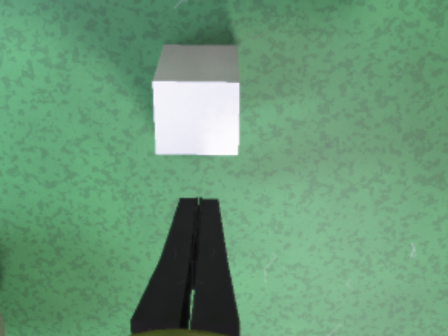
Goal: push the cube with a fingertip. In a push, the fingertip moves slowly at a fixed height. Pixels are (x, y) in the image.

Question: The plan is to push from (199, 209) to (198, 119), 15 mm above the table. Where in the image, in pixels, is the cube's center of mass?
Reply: (198, 97)

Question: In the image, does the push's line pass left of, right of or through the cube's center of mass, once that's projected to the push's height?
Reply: Through it

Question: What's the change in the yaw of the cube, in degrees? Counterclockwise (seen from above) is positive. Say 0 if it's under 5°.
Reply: 0
